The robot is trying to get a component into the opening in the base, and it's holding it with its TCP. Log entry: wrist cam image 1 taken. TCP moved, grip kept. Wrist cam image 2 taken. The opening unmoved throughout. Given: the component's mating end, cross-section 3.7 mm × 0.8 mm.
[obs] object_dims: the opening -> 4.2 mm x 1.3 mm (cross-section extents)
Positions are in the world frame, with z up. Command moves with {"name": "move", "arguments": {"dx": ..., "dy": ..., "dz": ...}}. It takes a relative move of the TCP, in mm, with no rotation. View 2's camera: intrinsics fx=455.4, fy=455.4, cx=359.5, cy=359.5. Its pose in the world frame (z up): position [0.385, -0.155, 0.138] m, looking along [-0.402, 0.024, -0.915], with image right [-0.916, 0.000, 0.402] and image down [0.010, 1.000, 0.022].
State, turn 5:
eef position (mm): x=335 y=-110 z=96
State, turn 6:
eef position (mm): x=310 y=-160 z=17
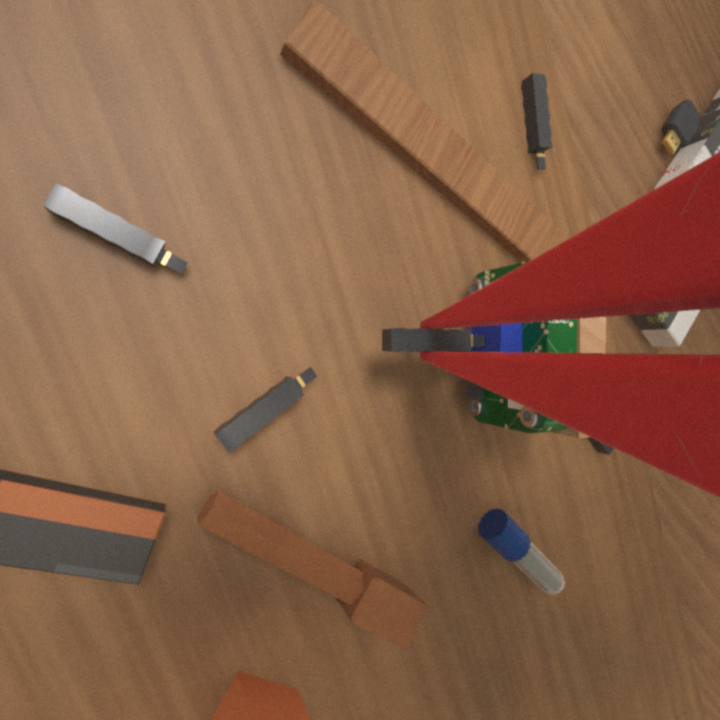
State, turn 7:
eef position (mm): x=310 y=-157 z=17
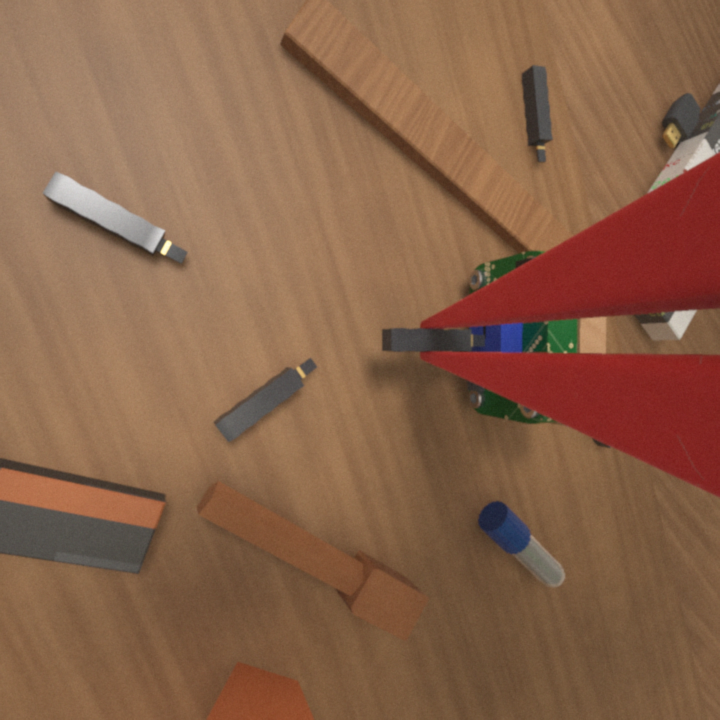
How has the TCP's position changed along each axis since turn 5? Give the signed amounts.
x=-25 y=-47 z=-79
